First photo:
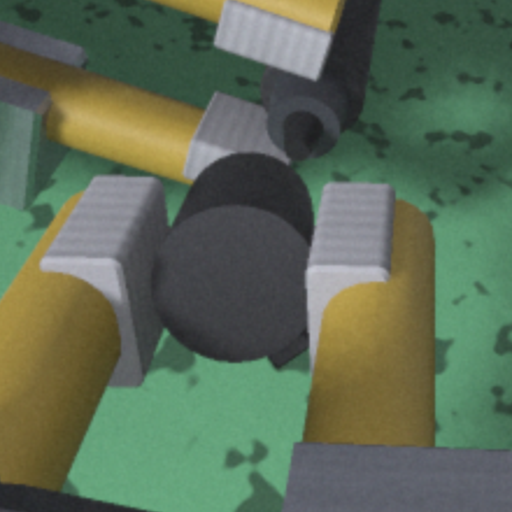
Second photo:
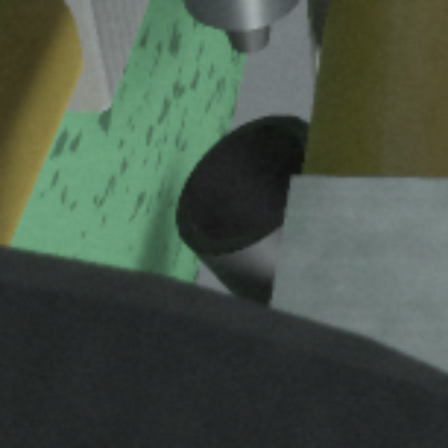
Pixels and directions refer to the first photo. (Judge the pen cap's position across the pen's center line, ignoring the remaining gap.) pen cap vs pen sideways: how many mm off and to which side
4 mm, left

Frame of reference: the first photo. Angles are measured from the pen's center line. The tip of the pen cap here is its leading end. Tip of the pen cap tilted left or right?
Left

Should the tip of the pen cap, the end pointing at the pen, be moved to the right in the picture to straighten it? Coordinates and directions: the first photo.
Yes

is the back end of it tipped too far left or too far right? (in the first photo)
right

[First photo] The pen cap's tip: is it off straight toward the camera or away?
Away, by 25°.
